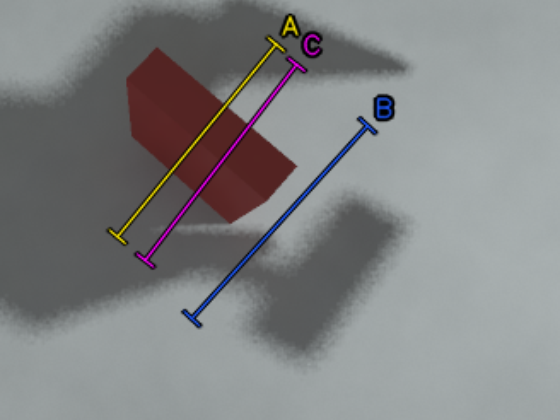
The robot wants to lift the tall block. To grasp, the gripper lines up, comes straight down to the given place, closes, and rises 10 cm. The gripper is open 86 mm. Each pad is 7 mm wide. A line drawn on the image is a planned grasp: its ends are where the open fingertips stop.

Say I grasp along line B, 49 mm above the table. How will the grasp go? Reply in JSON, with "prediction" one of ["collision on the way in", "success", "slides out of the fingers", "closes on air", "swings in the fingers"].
{"prediction": "closes on air"}
